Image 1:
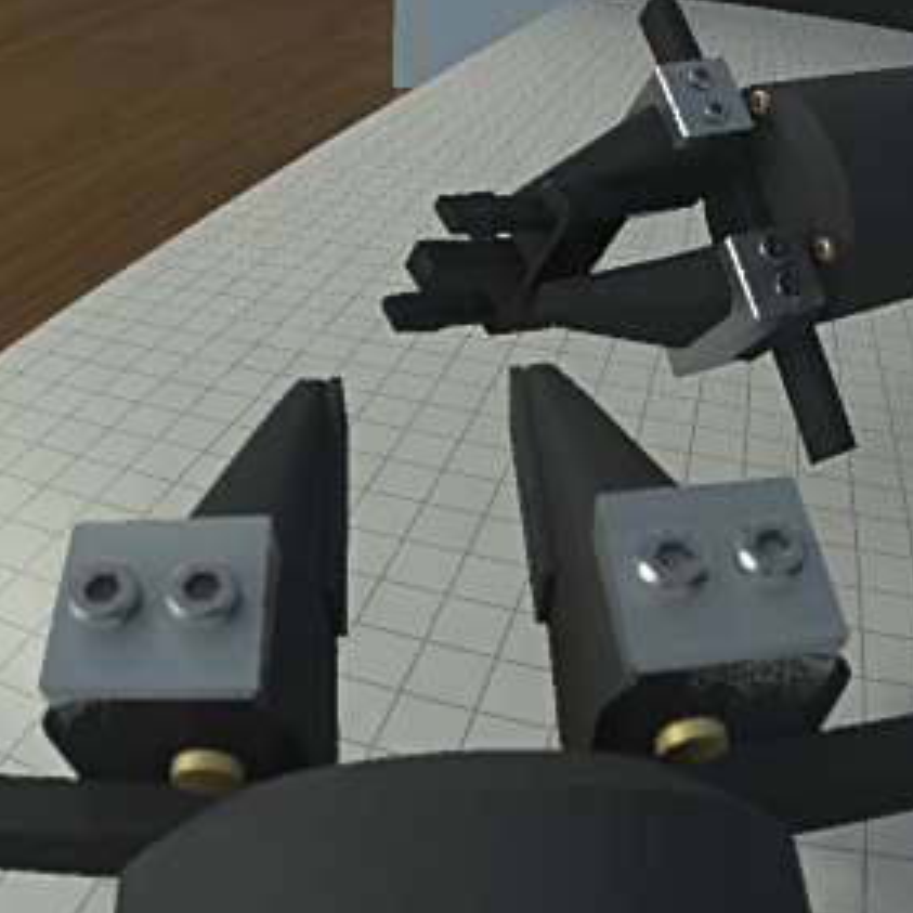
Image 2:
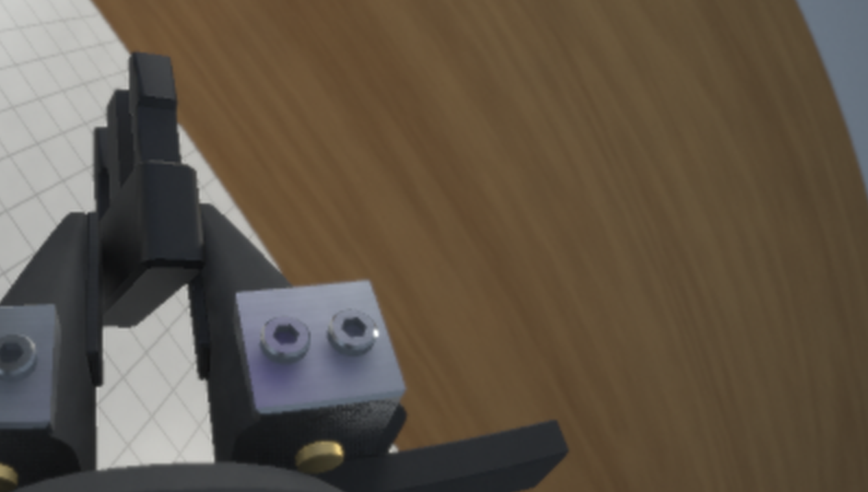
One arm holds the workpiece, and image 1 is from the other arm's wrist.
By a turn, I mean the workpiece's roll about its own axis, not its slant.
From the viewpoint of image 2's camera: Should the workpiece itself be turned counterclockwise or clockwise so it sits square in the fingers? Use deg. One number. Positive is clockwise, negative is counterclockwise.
-19
